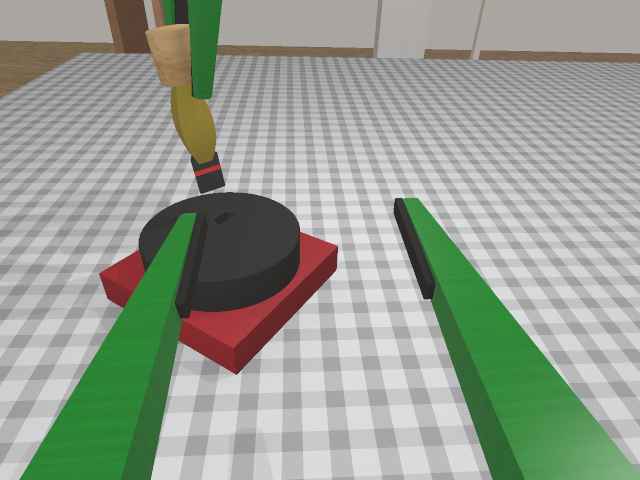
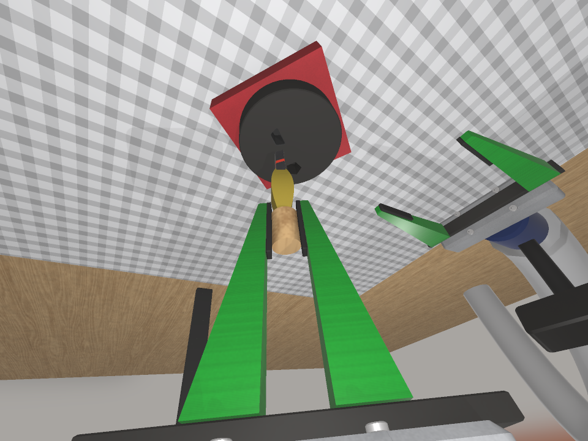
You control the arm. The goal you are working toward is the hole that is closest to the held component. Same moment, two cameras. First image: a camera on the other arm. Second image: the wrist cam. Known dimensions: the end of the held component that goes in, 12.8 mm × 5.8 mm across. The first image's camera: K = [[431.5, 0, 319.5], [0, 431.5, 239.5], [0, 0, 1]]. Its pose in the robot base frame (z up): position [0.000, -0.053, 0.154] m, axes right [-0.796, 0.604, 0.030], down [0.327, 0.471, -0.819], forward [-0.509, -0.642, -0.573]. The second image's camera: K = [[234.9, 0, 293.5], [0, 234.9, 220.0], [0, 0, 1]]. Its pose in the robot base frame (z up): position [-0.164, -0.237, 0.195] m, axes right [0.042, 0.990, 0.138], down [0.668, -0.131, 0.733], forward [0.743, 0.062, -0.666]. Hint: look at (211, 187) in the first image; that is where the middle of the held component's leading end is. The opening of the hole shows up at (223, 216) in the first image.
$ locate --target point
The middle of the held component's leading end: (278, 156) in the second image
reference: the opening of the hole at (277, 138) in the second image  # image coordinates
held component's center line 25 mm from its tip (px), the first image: (198, 139)
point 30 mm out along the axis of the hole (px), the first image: (217, 162)
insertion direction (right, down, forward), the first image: [-0.03, 0.82, 0.57]
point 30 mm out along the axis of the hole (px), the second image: (281, 161)
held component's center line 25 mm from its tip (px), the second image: (281, 182)
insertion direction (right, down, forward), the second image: [-0.14, -0.73, 0.67]
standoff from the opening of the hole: 17 mm
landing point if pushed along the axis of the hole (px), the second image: (276, 143)
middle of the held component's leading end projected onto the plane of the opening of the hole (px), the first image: (215, 218)
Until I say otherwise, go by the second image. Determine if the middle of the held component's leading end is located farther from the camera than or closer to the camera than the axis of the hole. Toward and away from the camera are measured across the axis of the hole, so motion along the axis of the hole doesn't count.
farther
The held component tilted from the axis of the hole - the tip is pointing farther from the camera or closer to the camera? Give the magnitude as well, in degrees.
6 deg closer
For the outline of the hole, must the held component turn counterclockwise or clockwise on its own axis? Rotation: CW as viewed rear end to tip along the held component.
counterclockwise
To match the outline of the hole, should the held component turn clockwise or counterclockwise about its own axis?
counterclockwise
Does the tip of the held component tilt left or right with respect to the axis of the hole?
right
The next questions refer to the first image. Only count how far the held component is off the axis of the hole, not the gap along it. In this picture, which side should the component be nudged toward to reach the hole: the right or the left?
It should be nudged toward the right.
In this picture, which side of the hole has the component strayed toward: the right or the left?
It has strayed toward the left.
